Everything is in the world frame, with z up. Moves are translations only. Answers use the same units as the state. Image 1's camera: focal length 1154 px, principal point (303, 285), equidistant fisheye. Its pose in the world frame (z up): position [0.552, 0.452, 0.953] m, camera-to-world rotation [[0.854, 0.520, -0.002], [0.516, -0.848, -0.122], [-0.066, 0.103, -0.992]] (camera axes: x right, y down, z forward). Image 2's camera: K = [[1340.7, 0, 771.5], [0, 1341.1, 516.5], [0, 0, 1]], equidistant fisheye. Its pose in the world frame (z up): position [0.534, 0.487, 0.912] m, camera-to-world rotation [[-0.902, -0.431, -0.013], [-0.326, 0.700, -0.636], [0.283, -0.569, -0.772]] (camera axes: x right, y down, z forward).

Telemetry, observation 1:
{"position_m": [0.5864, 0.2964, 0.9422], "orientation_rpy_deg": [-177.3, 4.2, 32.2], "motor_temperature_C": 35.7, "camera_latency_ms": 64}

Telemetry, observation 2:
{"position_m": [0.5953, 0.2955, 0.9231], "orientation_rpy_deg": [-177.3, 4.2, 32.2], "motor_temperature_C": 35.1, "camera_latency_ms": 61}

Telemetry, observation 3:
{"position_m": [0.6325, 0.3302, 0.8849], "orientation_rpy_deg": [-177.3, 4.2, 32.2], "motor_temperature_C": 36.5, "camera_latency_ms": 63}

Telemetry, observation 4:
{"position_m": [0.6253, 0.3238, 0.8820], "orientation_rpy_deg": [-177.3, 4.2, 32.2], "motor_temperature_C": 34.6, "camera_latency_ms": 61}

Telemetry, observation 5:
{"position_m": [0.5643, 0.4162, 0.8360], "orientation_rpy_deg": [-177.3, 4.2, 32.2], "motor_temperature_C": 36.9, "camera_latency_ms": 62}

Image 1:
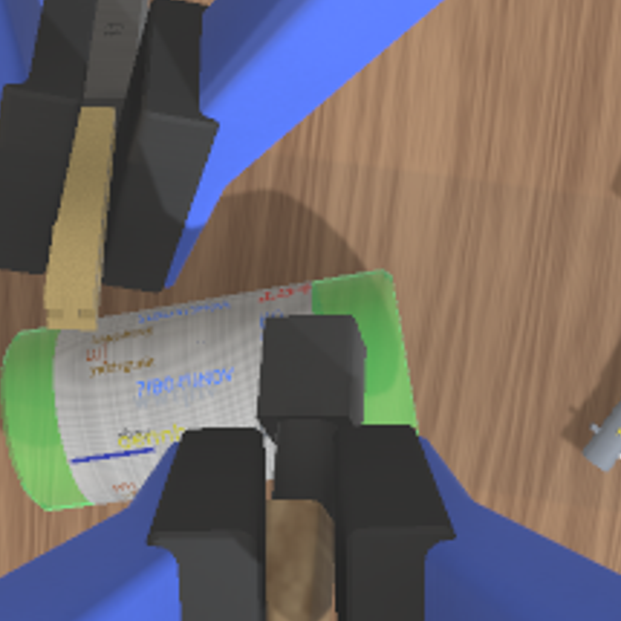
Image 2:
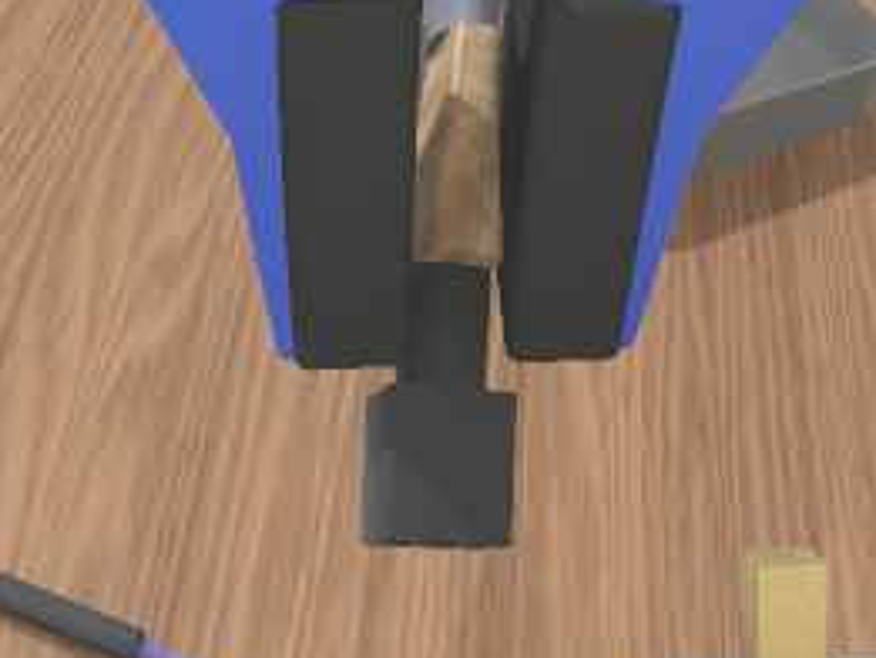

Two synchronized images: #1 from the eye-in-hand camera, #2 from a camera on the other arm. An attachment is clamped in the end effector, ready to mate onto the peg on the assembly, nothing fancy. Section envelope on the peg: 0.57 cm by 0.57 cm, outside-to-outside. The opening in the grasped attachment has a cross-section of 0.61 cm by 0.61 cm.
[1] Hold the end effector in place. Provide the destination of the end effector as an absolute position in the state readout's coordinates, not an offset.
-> [0.5643, 0.4162, 0.8360]
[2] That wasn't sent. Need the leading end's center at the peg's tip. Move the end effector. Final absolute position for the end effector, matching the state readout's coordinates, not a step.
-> [0.5393, 0.4035, 0.8378]
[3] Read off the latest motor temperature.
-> 36.9 C
